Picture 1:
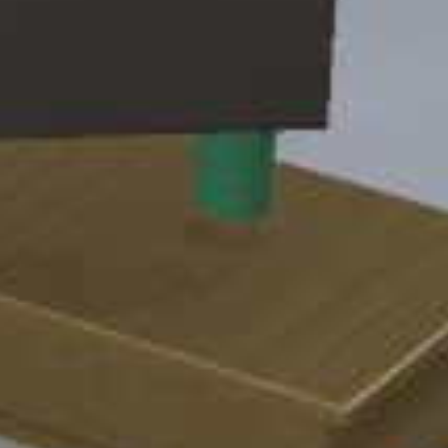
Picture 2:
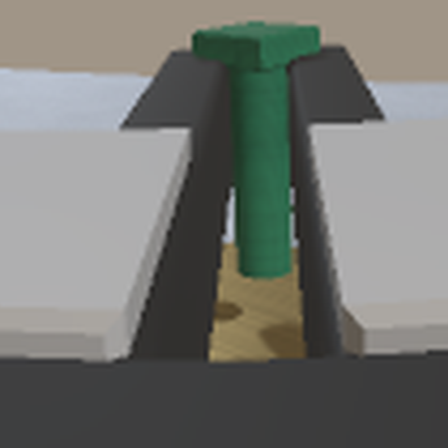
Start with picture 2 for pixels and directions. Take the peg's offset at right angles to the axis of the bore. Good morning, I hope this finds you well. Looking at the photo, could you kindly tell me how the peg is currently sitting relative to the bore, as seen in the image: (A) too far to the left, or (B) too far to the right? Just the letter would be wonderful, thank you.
B
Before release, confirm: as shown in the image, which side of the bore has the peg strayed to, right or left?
Right
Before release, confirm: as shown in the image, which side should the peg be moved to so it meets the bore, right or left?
Left
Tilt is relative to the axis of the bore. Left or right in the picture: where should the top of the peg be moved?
Right
